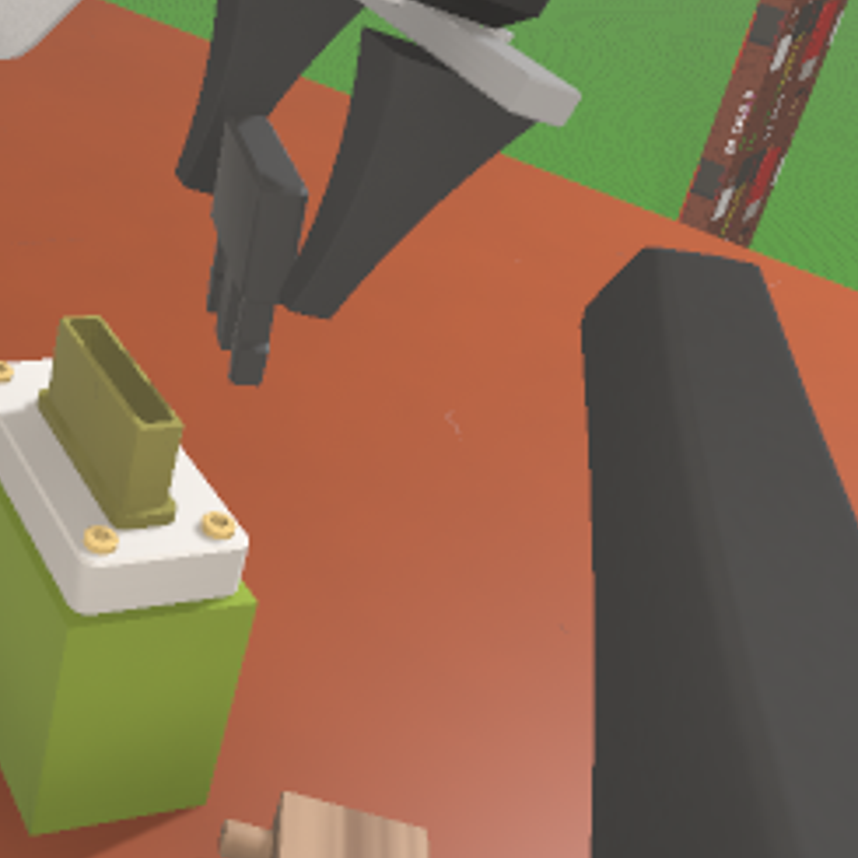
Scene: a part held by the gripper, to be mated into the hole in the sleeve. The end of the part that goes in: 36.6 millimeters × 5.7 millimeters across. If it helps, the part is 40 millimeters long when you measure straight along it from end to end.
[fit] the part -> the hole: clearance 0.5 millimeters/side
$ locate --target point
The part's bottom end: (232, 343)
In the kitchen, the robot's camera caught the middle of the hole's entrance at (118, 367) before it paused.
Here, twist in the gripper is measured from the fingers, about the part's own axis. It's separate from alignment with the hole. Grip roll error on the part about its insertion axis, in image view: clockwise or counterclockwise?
clockwise

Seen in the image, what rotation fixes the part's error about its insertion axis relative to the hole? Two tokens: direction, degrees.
anticlockwise 19.4

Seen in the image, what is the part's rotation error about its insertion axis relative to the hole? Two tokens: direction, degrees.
clockwise 19.4

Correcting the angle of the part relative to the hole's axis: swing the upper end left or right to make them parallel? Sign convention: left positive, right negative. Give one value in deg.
-2.4

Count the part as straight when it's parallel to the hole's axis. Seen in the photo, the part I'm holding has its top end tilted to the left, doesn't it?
Yes

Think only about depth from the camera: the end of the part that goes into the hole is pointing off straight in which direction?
Toward the camera

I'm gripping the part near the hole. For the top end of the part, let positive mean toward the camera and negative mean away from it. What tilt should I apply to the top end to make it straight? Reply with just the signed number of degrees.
3.3
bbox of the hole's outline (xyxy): [67, 317, 175, 424]
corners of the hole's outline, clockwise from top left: (67, 319), (97, 317), (175, 420), (142, 424)
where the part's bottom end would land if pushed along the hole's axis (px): (223, 381)
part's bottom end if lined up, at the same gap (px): (125, 329)
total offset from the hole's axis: 21 mm
